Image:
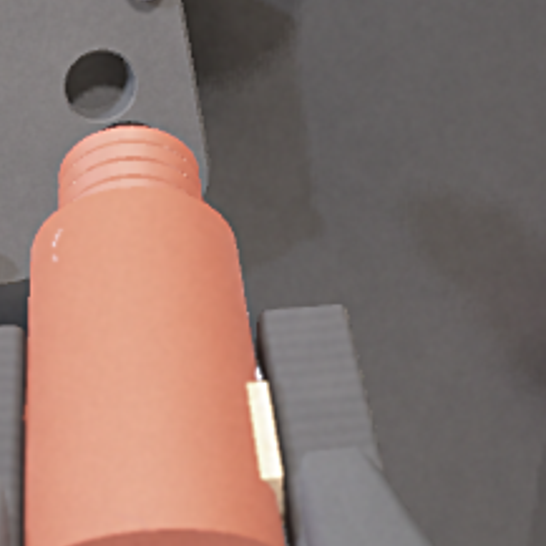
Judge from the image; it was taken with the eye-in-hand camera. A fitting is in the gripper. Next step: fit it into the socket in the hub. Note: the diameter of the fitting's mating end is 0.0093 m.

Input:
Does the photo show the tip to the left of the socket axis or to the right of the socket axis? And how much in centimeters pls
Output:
Left, 0.16 cm
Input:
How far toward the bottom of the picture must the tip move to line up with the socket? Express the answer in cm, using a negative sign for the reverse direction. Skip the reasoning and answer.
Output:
-0.15
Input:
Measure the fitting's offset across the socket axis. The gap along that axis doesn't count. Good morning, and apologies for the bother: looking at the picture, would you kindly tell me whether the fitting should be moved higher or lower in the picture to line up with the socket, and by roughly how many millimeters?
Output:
Higher, by 1.5 mm
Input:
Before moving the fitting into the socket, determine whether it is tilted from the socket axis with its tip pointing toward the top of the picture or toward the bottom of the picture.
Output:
Up
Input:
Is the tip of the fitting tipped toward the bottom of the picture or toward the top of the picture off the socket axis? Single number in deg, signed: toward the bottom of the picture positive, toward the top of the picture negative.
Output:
-22
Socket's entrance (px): (101, 86)
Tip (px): (127, 147)
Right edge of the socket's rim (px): (135, 83)
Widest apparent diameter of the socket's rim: 71 px
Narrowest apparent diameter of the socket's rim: 66 px
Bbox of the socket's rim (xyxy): [66, 52, 135, 120]
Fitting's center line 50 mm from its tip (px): (151, 505)
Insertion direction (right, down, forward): [-0.33, -0.28, 0.90]
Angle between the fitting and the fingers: 0 deg
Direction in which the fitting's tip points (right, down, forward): [-0.10, -0.62, 0.77]
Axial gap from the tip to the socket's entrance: 2.21 cm
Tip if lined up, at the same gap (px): (139, 134)
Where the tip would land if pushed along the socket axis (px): (90, 97)
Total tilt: 25 deg
